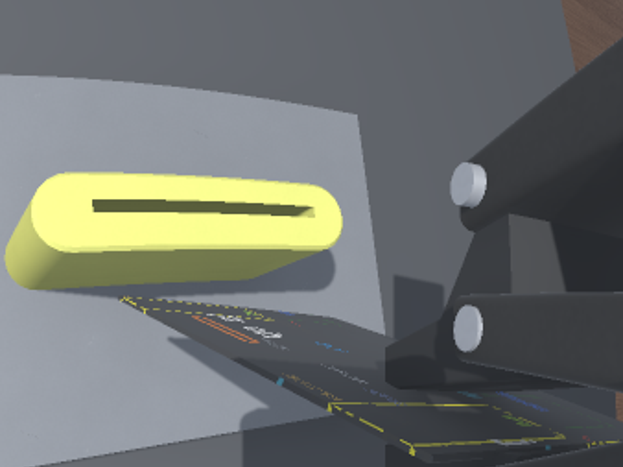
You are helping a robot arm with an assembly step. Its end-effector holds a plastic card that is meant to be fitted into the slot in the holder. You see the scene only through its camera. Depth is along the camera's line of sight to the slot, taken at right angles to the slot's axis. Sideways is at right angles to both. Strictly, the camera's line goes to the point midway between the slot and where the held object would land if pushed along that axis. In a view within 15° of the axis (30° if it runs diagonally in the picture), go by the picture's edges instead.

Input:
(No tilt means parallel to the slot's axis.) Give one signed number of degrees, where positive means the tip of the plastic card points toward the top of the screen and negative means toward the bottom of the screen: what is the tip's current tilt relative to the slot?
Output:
18
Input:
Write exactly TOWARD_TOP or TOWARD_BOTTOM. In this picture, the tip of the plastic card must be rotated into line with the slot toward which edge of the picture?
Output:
TOWARD_BOTTOM
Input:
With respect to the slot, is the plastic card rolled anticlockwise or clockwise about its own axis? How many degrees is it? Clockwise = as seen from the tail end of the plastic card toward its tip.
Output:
Clockwise, 8°
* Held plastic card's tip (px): x=234, y=308
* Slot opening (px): x=212, y=207
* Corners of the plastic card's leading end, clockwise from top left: x=124, y=295, x=327, y=316, x=327, y=320, x=124, y=300
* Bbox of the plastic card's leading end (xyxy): [124, 295, 327, 320]
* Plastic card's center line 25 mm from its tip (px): x=298, y=333
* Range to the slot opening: 14.8 cm
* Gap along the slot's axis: 2.6 mm
